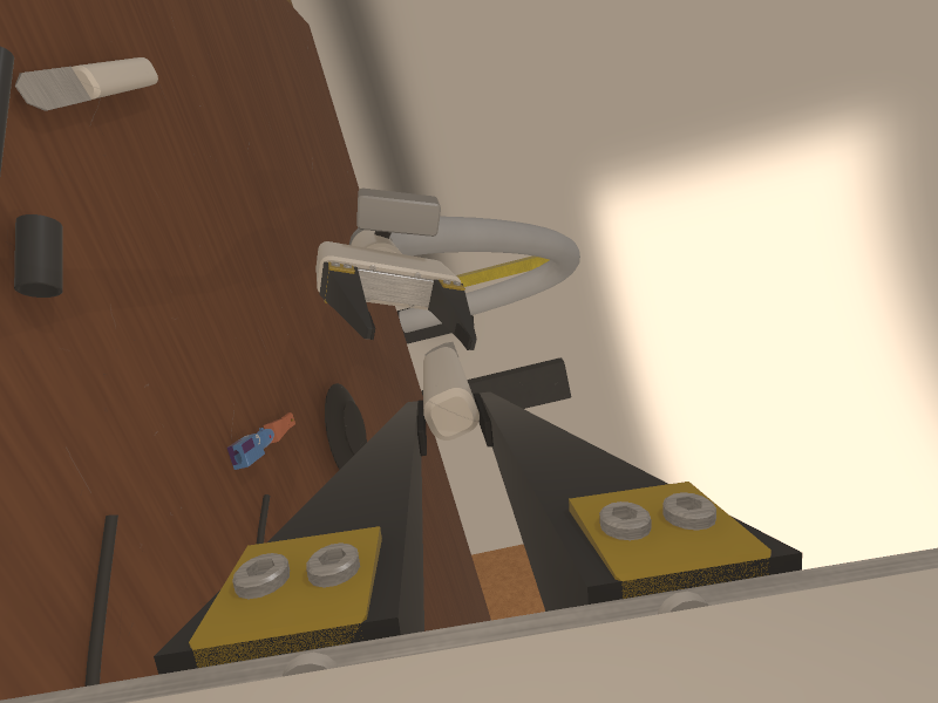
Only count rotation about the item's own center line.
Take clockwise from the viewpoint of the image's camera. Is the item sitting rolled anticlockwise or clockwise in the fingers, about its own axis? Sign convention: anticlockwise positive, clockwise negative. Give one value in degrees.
+18
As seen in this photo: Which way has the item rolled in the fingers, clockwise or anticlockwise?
anticlockwise
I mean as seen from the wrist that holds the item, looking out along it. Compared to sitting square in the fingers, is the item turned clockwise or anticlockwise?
anticlockwise
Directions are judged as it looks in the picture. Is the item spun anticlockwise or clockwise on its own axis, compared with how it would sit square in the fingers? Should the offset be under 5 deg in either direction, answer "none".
anticlockwise
